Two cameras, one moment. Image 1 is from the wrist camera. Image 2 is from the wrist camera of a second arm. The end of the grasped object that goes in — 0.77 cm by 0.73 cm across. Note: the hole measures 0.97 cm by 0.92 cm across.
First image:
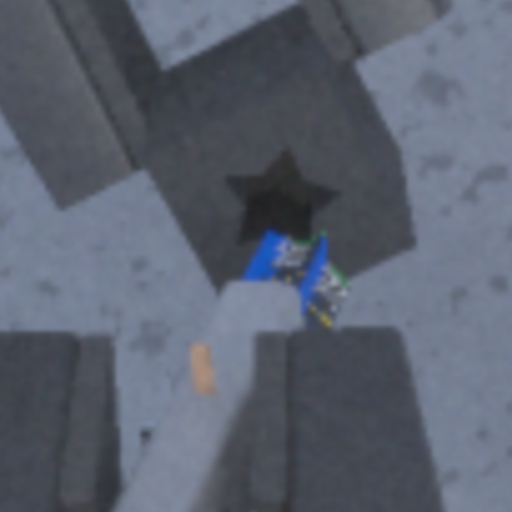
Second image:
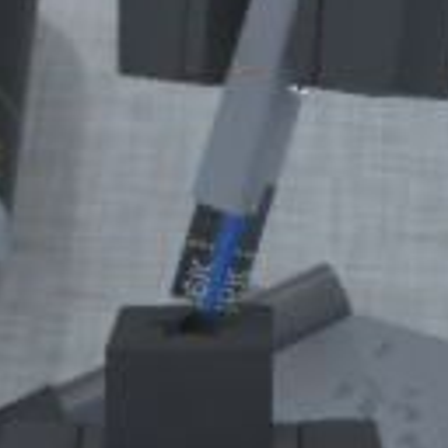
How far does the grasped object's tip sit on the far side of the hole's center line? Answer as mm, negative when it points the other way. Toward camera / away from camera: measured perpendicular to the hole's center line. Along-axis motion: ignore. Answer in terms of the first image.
+4.9
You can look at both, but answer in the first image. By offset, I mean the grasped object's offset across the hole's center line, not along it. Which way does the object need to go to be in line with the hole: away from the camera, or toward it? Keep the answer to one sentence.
It needs to go toward the camera.
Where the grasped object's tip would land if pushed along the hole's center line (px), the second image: (202, 312)
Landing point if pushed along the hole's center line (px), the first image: (301, 261)
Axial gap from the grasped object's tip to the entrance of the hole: 1.3 mm
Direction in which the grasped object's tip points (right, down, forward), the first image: [0.29, -0.32, 0.90]
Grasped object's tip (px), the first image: (301, 267)
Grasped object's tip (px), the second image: (202, 300)
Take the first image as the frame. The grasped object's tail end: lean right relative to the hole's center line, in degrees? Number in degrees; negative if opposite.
-15
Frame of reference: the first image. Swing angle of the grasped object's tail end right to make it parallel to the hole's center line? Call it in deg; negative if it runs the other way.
+15
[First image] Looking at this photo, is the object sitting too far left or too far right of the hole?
It's sitting too far right.
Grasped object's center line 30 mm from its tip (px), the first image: (194, 490)
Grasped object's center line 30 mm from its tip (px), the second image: (283, 27)
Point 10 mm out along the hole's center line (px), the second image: (191, 229)
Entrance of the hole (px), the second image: (192, 326)
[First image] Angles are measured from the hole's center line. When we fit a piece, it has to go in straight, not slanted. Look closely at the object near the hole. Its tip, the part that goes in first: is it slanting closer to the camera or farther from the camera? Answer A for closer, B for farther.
A
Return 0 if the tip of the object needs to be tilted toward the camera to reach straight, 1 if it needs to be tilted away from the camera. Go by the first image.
1
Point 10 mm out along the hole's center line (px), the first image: (279, 251)
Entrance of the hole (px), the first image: (279, 203)
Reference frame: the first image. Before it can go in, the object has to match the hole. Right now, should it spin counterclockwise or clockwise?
counterclockwise
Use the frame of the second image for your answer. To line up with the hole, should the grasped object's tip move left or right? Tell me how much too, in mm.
Left, 1.0 mm
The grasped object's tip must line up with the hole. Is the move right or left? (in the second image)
Left
